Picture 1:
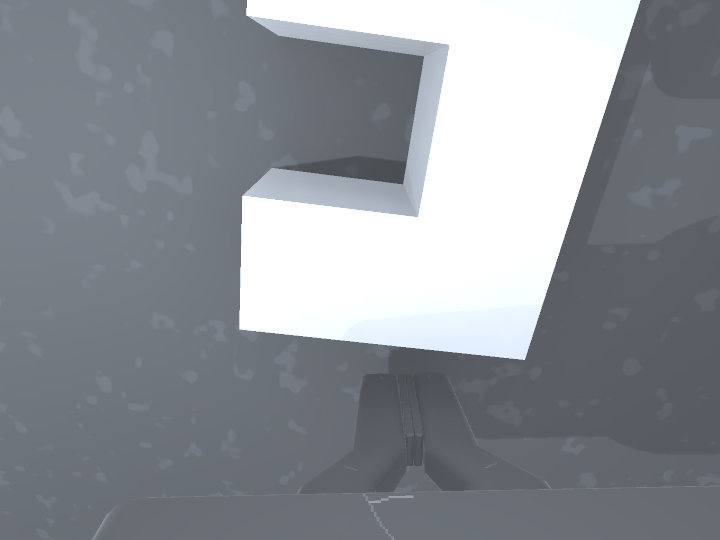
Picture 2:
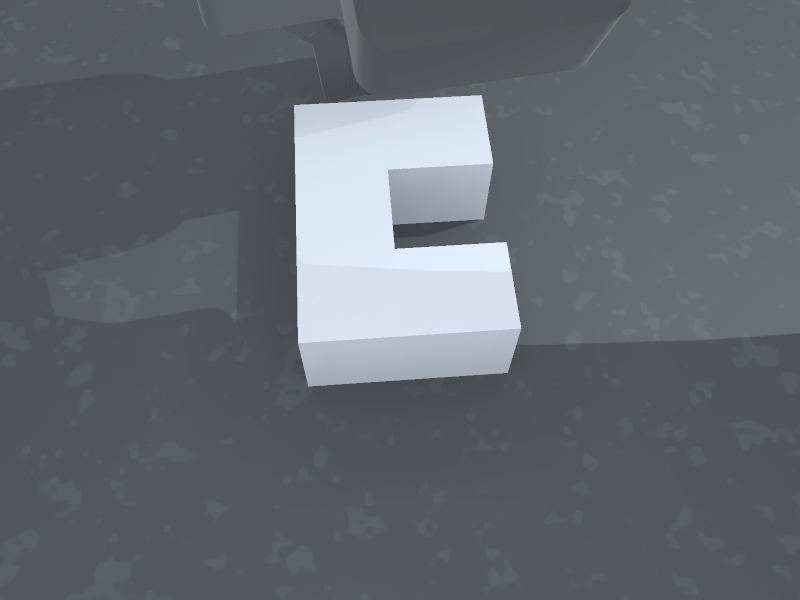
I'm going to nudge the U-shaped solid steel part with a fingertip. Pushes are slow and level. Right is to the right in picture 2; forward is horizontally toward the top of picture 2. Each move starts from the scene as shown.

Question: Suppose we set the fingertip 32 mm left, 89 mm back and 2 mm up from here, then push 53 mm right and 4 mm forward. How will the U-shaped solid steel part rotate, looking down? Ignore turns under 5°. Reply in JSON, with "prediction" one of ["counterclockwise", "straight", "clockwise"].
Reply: {"prediction": "counterclockwise"}

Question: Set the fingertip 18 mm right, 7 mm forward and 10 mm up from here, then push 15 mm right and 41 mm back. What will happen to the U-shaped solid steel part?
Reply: It slides, and turns clockwise by about 10° (seen from above).

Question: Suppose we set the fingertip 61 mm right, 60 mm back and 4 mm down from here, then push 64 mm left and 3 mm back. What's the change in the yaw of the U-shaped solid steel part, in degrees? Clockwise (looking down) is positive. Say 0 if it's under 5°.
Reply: 0
